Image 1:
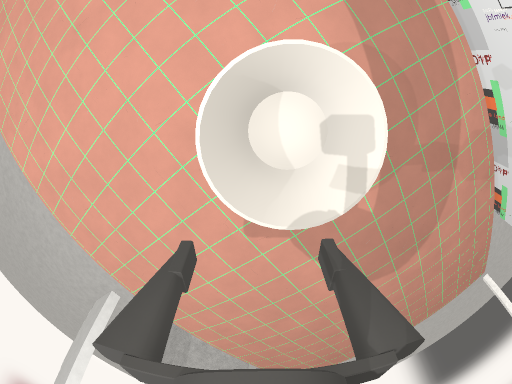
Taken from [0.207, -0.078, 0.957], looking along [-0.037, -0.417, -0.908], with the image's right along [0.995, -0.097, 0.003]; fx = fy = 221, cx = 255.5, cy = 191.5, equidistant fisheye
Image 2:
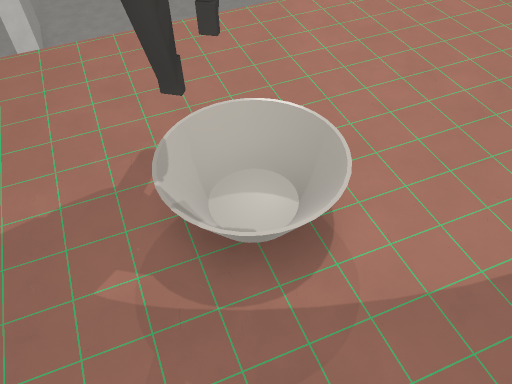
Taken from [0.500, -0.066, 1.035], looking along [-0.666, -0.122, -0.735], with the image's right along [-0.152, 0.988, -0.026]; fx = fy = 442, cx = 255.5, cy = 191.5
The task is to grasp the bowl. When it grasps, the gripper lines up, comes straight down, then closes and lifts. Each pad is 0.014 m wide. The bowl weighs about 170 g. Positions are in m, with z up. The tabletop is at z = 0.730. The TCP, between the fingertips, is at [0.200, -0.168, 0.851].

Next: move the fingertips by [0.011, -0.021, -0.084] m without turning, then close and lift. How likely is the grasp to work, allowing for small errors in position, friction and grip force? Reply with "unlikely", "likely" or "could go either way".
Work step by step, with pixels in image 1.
Open fingertips: [229, 212] and [308, 211]
Their height above the table: 0.037 m
Way in: a finger hits the bowl at [313, 226].
Answer: unlikely

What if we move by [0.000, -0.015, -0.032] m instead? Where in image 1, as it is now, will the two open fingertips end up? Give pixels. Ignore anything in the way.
[208, 239] and [308, 238]

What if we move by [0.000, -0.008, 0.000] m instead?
[198, 259] and [318, 257]

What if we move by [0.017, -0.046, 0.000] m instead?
[232, 295] and [335, 290]

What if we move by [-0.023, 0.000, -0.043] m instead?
[181, 218] and [278, 217]

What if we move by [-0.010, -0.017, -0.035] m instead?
[198, 240] and [296, 239]

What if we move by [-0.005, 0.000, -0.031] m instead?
[198, 225] and [303, 223]

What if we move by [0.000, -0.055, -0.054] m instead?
[221, 258] and [302, 256]

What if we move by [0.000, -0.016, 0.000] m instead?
[201, 268] and [317, 267]
